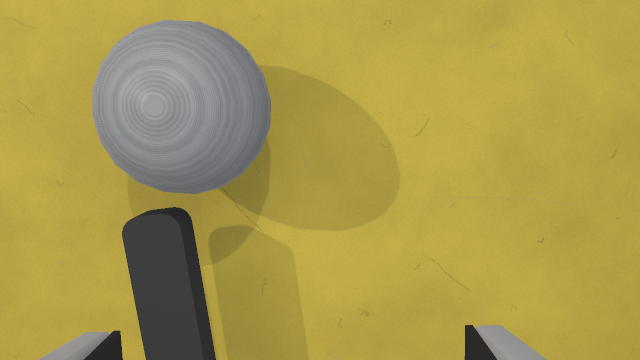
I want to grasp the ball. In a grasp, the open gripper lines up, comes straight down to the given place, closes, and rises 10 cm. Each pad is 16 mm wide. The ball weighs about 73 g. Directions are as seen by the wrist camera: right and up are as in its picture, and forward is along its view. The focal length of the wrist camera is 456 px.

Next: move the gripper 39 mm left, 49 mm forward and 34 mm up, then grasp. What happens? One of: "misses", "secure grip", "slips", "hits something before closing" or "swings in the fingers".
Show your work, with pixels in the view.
Open fingertips: [73, 208] and [307, 203]
Their height above the table: 41 mm
Way in: clear.
The fingers overlap it by 6 mm from their tips.
They meet a corner or a slope.
That's too steep for friction to hold.
Answer: slips
